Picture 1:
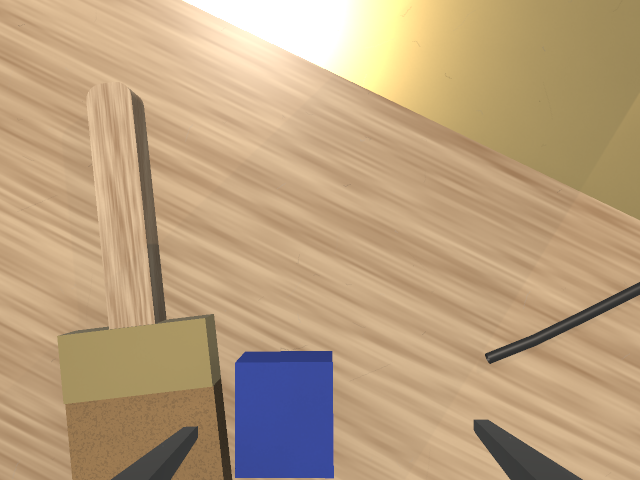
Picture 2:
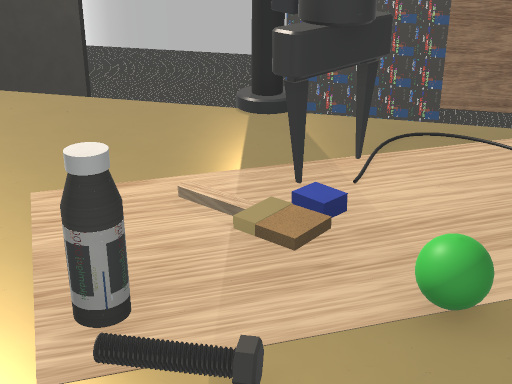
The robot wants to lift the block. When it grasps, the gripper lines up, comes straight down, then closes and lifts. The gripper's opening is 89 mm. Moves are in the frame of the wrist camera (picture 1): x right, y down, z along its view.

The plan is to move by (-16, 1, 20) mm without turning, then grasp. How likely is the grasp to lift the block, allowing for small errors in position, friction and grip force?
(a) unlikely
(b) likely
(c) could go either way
b
